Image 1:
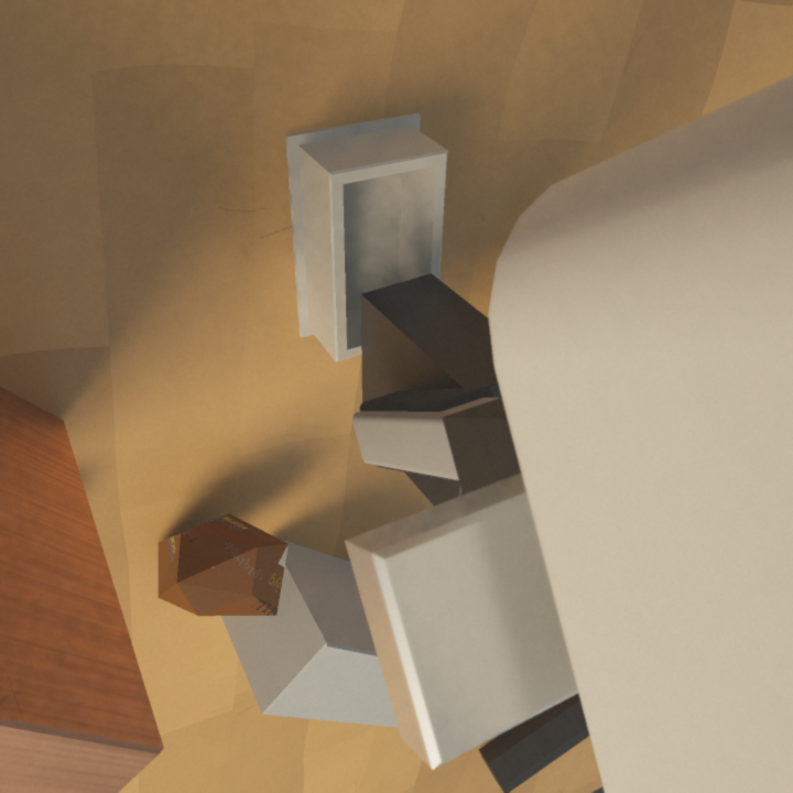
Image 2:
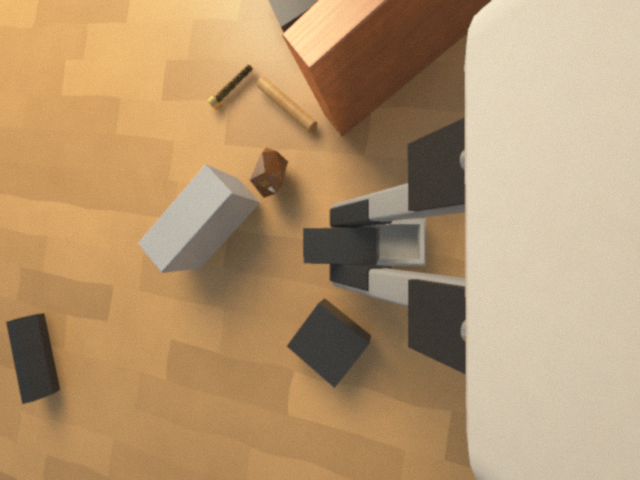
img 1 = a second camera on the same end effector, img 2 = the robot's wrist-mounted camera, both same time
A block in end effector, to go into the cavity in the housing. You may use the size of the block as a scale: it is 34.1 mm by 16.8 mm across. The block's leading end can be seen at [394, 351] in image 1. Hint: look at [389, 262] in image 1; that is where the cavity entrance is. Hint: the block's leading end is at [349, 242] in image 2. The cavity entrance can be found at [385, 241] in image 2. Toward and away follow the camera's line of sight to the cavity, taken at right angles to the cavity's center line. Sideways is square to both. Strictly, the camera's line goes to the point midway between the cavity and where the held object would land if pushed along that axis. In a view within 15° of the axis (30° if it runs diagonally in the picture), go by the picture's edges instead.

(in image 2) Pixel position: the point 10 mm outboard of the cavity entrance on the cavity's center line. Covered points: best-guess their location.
[385, 241]

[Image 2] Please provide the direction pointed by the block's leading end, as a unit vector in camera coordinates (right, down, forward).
[0.23, -0.04, 0.97]

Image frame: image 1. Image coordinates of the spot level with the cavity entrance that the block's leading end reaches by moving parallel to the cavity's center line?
[389, 345]

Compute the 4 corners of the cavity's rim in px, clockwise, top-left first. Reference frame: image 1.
[342, 184], [436, 165], [428, 327], [346, 350]

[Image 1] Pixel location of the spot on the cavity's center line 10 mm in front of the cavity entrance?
[413, 285]

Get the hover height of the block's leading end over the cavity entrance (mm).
2.7 mm

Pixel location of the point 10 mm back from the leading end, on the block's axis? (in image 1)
[419, 375]

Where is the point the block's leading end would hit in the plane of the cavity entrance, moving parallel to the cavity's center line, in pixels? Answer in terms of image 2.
[350, 242]

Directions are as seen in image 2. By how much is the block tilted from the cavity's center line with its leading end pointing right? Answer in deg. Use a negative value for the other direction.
0

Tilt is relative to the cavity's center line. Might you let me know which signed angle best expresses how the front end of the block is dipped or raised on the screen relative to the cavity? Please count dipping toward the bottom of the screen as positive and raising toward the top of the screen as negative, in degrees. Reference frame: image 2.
-3°

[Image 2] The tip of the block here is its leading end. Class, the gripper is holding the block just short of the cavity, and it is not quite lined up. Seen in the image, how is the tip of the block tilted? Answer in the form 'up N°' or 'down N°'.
up 3°

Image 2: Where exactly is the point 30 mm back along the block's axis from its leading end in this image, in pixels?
[341, 245]

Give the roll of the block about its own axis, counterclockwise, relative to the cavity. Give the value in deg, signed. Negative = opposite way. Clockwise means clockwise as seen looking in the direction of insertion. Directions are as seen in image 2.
0
